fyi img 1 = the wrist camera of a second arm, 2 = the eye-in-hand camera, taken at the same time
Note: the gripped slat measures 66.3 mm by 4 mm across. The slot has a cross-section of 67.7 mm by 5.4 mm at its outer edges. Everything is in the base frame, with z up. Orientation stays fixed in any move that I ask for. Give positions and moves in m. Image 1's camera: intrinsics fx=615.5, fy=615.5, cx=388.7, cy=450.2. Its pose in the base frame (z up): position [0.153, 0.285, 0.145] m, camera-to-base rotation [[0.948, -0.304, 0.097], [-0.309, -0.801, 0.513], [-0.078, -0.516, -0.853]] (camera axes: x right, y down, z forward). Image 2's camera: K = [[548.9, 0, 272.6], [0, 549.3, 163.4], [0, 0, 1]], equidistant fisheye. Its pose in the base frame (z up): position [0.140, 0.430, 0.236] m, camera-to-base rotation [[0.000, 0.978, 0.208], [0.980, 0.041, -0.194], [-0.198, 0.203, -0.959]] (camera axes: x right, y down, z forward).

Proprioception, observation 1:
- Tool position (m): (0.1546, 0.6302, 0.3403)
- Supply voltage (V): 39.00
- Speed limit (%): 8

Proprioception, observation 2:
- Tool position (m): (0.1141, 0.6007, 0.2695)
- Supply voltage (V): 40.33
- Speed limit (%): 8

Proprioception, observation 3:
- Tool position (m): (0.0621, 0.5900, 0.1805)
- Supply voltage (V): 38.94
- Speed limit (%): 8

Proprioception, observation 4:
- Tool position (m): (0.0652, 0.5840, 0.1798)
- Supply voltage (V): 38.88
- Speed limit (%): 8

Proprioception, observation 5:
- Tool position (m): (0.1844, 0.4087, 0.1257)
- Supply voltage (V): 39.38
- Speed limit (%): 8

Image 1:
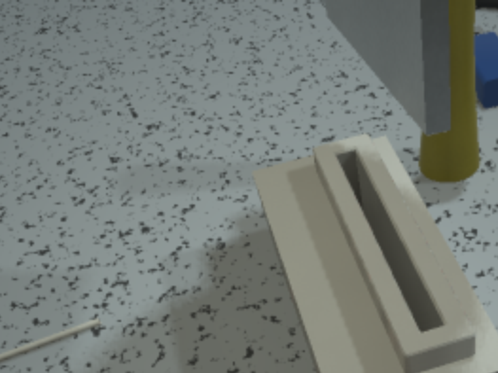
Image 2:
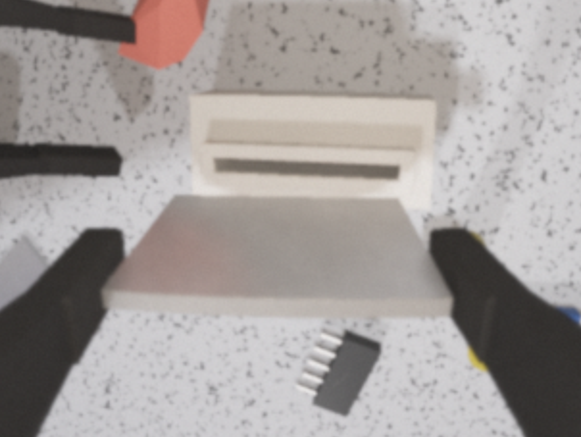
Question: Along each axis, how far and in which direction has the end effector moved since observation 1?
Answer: (0.0298, -0.2215, -0.2146)

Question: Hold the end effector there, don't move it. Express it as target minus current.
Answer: (0.0000, 0.0000, 0.0000)
